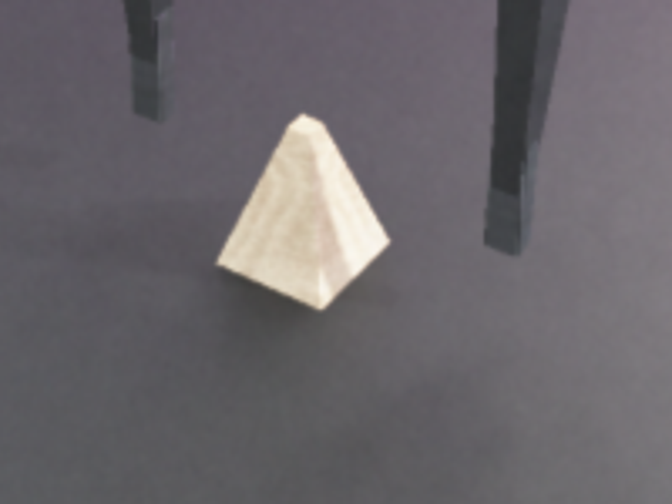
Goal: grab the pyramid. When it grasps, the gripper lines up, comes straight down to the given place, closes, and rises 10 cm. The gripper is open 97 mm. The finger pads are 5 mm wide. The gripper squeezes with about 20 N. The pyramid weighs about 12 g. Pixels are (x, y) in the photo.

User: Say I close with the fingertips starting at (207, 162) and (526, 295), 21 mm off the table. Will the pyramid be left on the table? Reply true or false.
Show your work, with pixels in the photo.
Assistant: Way in: clear.
The fingers overlap it by 21 mm from their tips.
Width at the pads: 19 mm
Once gripped, the pads press on it about 20° from head-on.
Weight: about 12 g
Center of mass: (303, 215), 5 mm horizontally from the middle of where it's gripped
The pads can hold that.
Answer: false
